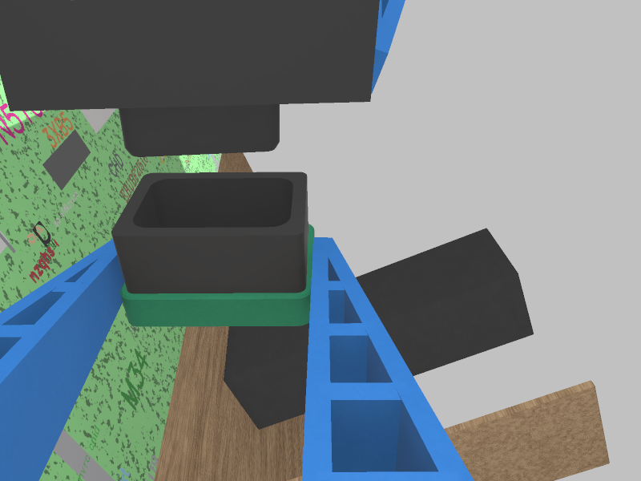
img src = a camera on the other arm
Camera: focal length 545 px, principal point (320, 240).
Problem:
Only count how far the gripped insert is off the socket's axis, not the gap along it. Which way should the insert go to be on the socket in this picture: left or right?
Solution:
right

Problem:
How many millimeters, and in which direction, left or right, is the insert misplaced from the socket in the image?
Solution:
1 mm, left

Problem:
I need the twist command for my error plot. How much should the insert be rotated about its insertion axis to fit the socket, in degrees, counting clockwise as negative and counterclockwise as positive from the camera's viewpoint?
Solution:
-12°

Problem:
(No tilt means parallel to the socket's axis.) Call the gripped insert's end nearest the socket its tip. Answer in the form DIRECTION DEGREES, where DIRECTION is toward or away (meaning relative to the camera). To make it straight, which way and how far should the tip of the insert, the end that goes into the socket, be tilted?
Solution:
away 2

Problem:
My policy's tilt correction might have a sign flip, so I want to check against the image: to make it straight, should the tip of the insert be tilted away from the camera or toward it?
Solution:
The tip should be tilted away from the camera.

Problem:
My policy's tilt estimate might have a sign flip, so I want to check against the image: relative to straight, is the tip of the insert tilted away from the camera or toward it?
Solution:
The tip is tilted toward the camera.

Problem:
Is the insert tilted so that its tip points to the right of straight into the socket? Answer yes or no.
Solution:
no

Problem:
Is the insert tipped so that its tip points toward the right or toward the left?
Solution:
Its tip points toward the left.

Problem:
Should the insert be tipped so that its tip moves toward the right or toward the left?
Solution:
Its tip should move toward the right.

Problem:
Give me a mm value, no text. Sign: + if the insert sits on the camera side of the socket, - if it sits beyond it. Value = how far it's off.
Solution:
-3
